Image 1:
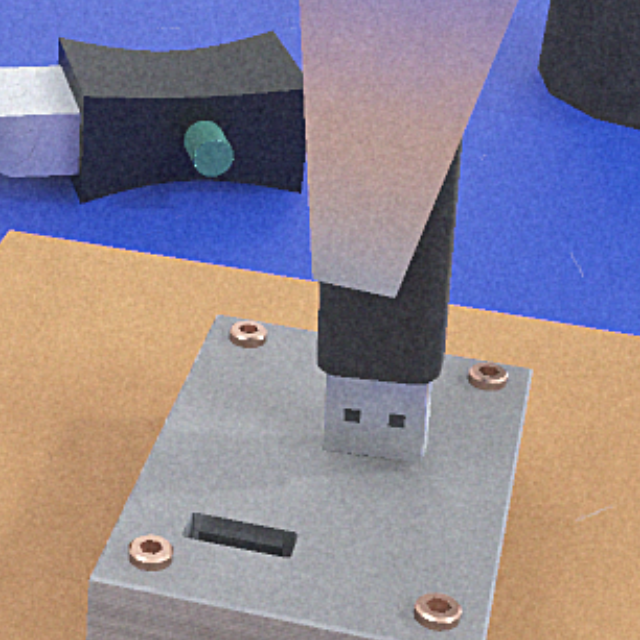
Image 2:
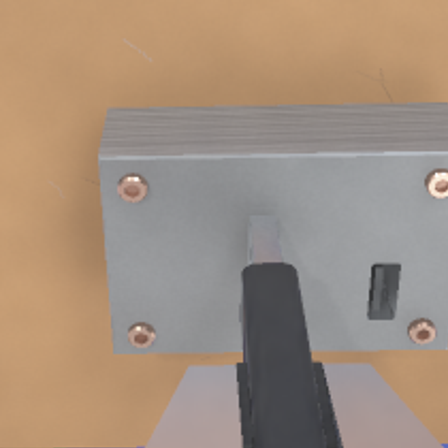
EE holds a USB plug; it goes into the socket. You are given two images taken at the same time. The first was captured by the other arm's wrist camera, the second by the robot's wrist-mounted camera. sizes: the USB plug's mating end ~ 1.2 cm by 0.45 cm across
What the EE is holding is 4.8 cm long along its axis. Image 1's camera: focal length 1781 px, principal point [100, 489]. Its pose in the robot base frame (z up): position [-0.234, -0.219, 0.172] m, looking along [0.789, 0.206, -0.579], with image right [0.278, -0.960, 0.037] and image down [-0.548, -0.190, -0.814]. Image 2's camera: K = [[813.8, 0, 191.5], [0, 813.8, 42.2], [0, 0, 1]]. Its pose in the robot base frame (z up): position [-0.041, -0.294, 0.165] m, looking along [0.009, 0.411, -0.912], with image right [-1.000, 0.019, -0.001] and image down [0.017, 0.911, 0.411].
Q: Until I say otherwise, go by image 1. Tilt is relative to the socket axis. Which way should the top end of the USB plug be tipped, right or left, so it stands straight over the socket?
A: It should be tipped right.
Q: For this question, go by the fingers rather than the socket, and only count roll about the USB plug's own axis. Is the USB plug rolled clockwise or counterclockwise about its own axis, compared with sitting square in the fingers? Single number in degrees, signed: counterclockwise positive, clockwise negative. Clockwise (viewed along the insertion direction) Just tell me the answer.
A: 0
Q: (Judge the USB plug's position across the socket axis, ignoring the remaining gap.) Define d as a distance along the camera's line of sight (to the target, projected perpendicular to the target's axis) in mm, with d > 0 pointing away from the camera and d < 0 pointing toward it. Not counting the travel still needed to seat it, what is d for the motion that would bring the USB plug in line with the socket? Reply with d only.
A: -20.3
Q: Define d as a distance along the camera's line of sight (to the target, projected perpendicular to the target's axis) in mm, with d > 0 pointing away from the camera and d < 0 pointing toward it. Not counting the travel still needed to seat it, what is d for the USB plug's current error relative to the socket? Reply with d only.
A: 20.3
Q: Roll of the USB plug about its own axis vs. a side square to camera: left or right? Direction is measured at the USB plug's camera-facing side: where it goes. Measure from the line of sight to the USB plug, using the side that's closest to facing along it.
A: Left
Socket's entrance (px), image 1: [240, 534]
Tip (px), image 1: [375, 448]
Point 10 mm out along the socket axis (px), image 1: [247, 462]
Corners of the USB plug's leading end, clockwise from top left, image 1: [329, 432], [427, 444], [422, 464], [322, 452]
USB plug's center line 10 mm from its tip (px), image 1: [379, 377]
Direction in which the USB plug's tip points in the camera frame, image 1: [0.04, 0.82, 0.57]
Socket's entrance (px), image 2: [383, 292]
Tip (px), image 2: [261, 241]
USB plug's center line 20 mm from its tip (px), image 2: [273, 334]
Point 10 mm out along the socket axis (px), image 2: [396, 333]
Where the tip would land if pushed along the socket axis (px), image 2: [261, 239]
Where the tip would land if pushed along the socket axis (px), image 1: [374, 452]
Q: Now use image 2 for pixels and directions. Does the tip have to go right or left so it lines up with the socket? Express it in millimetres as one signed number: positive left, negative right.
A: -18.7
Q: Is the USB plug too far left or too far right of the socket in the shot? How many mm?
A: Left, 18.7 mm
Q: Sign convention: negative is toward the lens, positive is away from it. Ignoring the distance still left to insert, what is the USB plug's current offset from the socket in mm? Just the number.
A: -16.3
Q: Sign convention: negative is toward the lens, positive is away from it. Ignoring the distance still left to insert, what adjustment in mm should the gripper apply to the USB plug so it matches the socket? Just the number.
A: 16.3
